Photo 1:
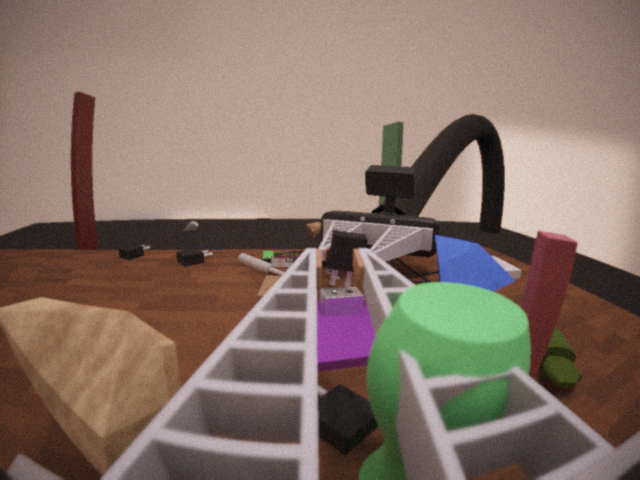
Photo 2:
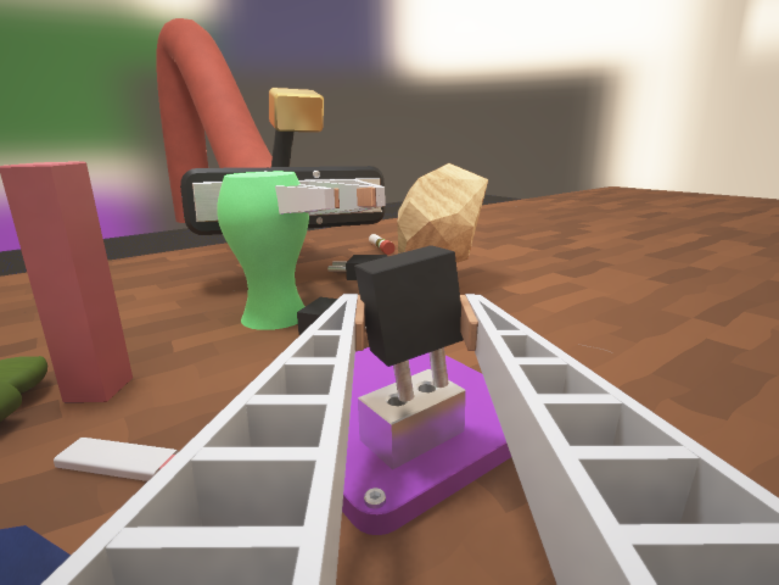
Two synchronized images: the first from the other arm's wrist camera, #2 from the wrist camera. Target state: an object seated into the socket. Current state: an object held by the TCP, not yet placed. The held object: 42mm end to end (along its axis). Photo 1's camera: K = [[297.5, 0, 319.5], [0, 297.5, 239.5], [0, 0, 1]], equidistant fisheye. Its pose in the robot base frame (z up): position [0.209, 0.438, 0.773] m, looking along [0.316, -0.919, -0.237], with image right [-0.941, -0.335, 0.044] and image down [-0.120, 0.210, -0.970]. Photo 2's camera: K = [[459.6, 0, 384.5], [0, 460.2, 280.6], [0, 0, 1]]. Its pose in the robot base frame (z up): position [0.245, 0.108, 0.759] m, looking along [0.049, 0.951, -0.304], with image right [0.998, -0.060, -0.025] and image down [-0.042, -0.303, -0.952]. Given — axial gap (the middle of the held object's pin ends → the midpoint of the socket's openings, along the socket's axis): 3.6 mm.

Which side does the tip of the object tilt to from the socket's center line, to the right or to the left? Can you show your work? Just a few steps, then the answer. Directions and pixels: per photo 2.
Tip at x=423, y=390
30 mm back along its center line: x=409, y=297
If it were straight, that would be at x=424, y=296
The difference has a component of 14.2 px to the left
At about 3.54 px/mm, that's 14.2 / 3.54 = 4.0 mm
Its upper end leans asin(4.0 / 30) = 8° that way, so its tip points to the right
Answer: Right
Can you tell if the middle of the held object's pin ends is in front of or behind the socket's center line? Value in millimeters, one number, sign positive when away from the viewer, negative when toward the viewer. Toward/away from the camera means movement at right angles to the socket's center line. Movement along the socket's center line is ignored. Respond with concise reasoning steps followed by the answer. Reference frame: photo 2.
Photo 2: tip at x=423, y=390, socket at x=412, y=393
Photo 1: tip at x=340, y=284, socket at x=342, y=291
Let g be the gap along the axis, d the offset away from photo 2's camera, and s the offset to the right in photo 2
s ≈ 3.6 mm
In photo 2 it looks 0.8 mm out along the axis: 0.85 g + 0.52 d - 0.01 s = 0.8
In photo 1 it looks 5.4 mm out along the axis: 0.92 g - 0.37 d + 0.14 s = 5.4
Solving: g = 3.6 mm, d = -4.3 mm
Answer: -4.3
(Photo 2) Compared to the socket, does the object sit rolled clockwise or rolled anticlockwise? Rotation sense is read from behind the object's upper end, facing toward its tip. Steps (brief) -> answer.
Across its tip, its midline runs from x=399, y=399 to x=447, y=381
Matched to the socket, that would run from x=402, y=402 to x=443, y=379
So it's rolled about 12° clockwise
Answer: Clockwise
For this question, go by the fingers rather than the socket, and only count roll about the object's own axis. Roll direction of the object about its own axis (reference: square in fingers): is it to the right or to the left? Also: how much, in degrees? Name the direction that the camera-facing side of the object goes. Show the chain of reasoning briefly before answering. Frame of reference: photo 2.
Across its tip, its midline runs from x=399, y=399 to x=447, y=381
Square in the fingers, that would run from x=397, y=394 to x=451, y=386
So it's rolled about 23° to the right
Answer: 23° right
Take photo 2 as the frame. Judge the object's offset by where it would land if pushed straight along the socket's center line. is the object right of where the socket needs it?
yes
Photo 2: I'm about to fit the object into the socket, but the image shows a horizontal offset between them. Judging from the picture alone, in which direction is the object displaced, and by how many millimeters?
Right, 3.6 mm.
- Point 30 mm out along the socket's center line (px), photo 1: x=344, y=254
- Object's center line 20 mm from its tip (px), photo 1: x=344, y=261
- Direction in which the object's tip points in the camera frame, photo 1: [-0.16, 0.94, 0.30]
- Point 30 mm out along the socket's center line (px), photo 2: x=411, y=303
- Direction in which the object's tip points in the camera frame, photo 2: [0.16, 0.95, 0.28]
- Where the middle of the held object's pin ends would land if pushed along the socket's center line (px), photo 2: x=423, y=400
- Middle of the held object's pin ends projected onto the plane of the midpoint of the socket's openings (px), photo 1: x=339, y=289
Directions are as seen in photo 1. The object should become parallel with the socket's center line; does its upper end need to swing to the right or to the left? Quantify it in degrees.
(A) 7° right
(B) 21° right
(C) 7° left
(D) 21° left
C
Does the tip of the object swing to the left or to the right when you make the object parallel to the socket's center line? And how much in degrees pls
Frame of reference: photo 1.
7° right
